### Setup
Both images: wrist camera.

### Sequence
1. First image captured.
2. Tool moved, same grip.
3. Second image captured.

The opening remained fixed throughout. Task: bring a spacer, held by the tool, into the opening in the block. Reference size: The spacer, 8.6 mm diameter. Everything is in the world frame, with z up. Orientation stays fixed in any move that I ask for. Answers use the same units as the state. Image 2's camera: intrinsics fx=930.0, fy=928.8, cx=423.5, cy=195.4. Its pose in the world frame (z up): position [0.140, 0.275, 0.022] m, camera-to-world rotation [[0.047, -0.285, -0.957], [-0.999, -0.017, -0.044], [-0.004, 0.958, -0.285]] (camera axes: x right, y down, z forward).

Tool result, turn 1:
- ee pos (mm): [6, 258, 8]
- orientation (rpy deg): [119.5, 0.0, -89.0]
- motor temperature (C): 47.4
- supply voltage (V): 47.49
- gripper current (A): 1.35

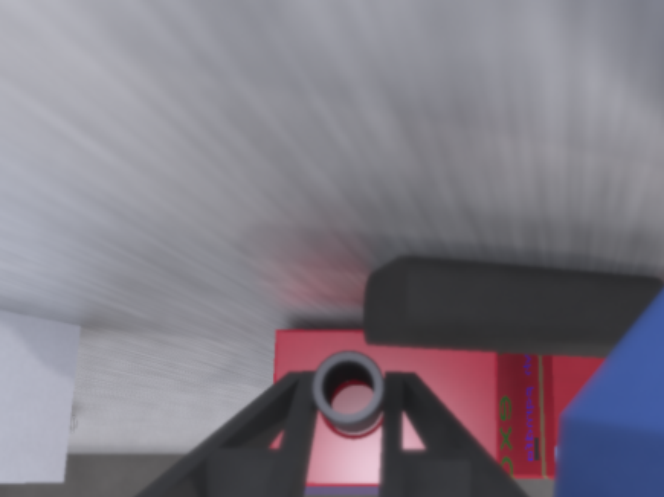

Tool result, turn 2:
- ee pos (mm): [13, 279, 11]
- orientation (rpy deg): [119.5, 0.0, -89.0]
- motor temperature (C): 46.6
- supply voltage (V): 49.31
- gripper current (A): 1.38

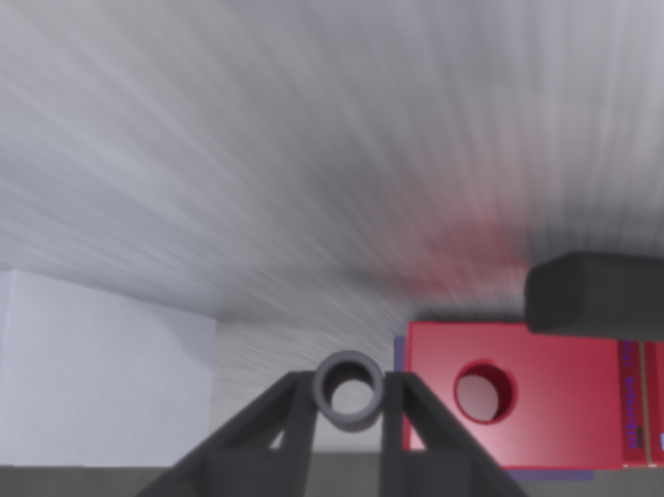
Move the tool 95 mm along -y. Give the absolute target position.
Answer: [13, 184, 11]

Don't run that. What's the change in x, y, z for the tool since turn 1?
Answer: [7, 21, 3]
